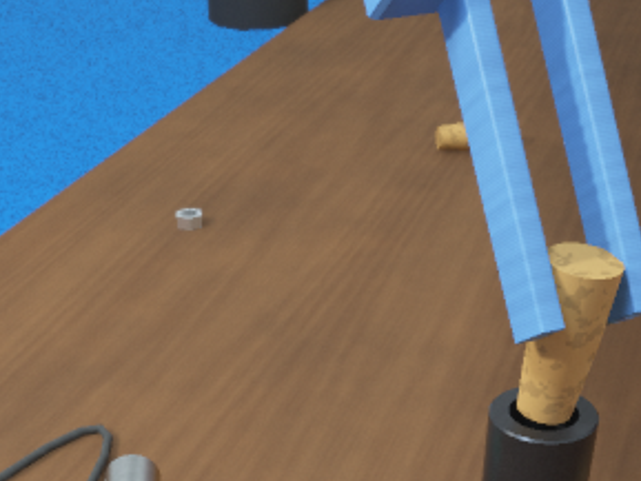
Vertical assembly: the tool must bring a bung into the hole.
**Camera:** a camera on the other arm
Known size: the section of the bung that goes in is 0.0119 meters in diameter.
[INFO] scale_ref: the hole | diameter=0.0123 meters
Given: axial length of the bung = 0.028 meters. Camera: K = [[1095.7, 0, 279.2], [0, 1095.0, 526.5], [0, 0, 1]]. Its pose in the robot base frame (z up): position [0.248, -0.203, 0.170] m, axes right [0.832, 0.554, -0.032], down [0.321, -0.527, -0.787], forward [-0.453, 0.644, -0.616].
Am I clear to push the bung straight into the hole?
Not yet. Swing the bung's tail end 6° to the left, pivoting on its bottom. Then push it straight in.

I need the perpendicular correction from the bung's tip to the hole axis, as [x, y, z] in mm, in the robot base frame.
[0.1, -0.1, 0.0]

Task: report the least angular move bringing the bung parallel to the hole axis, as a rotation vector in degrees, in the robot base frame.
[2, -6, 0]

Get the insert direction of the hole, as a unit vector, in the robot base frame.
[0.00, 0.00, -1.00]
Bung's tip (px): (544, 408)
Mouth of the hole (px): (543, 412)
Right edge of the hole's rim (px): (579, 415)
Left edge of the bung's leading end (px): (516, 403)
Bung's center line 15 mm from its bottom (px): (564, 334)
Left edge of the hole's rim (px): (508, 408)
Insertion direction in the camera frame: [0.03, 0.79, 0.62]
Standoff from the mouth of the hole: 0.1 cm
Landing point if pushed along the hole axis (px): (543, 411)
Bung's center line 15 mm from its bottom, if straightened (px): (554, 332)
